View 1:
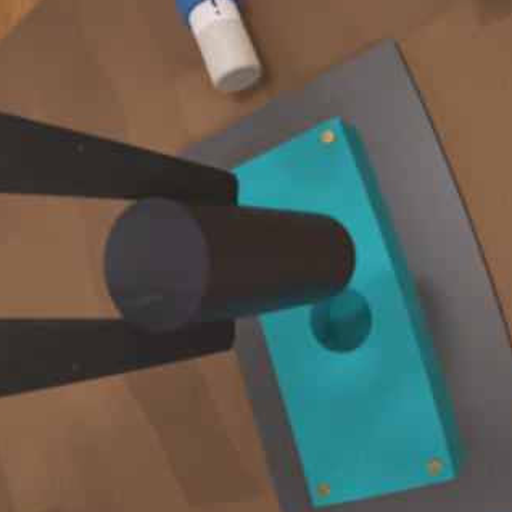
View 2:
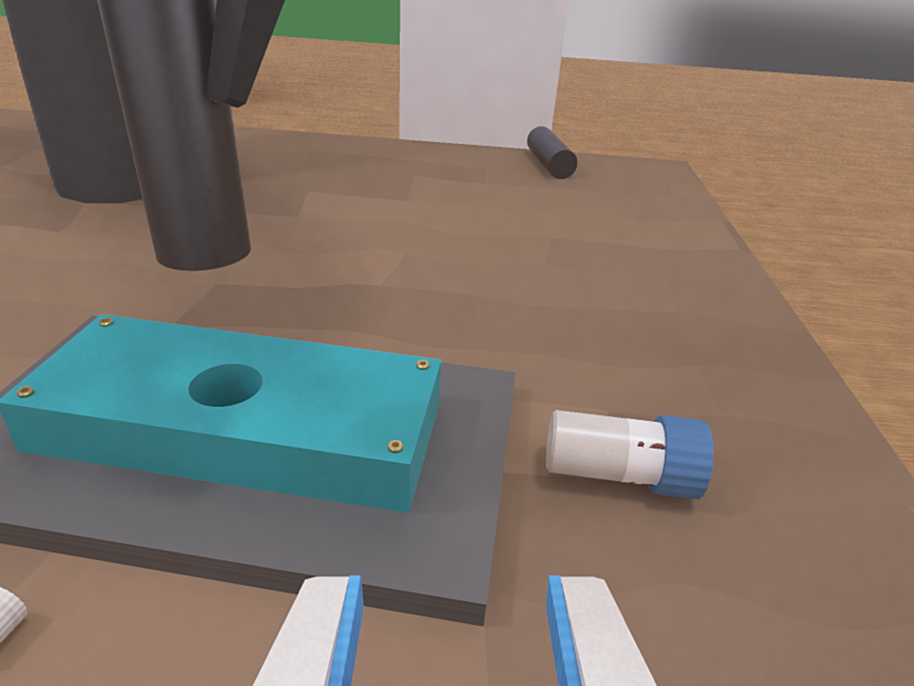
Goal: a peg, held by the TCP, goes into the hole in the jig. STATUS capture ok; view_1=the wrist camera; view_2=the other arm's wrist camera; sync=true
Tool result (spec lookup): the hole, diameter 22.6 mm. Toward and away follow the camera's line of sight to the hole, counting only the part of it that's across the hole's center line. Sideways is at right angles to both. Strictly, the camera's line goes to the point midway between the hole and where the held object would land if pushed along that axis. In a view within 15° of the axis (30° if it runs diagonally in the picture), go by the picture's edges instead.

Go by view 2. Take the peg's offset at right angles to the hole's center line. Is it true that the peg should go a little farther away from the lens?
Yes
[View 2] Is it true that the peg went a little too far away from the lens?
No
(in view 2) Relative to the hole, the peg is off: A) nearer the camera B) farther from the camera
A
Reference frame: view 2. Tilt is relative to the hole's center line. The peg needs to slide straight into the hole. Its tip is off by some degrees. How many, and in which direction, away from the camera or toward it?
2 degrees, toward the camera.
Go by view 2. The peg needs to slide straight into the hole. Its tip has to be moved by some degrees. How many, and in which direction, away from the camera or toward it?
2 degrees, away from the camera.
